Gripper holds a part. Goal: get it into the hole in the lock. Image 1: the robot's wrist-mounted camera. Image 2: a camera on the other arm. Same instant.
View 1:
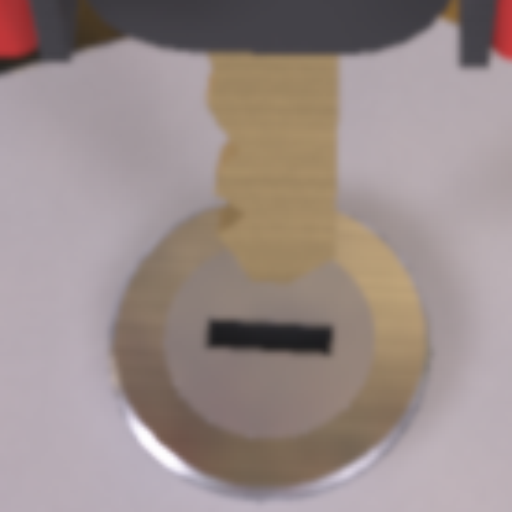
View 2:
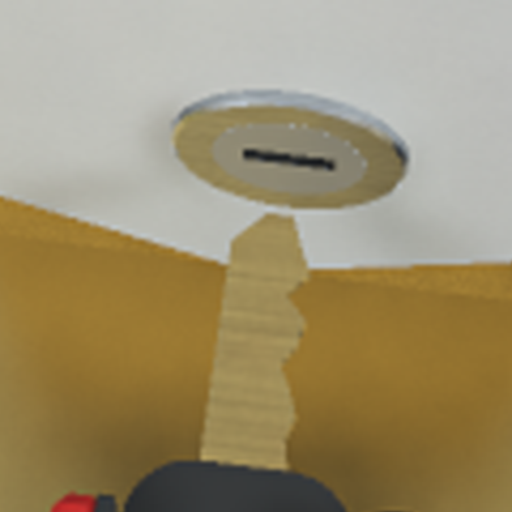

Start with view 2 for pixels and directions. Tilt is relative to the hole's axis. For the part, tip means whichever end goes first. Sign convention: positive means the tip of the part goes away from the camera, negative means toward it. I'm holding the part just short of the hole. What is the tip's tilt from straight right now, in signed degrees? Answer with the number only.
-11
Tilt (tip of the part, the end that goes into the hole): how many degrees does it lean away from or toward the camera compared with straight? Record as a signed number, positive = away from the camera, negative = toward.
-11°
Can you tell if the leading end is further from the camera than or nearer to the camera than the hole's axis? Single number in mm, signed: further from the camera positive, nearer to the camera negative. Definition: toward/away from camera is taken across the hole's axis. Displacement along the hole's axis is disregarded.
+2.8
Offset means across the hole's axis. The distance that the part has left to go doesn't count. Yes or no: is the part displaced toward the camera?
No
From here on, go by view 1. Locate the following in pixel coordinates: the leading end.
(271, 270)
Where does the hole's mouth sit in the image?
(269, 337)
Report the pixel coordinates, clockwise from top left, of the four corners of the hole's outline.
(207, 318), (334, 325), (332, 356), (204, 348)
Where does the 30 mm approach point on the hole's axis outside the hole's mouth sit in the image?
(257, 127)
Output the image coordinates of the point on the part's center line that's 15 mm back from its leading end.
(270, 129)
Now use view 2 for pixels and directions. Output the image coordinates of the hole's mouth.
(288, 159)
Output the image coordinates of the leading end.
(281, 217)
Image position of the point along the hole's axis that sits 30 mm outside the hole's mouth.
(245, 461)
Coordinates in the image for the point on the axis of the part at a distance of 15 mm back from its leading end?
(259, 374)
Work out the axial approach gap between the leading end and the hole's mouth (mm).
4.7
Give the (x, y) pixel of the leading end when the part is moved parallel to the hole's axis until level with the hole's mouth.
(287, 172)
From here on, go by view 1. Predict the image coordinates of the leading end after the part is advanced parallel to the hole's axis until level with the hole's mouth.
(273, 299)
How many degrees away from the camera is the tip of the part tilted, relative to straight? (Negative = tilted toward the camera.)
-10°
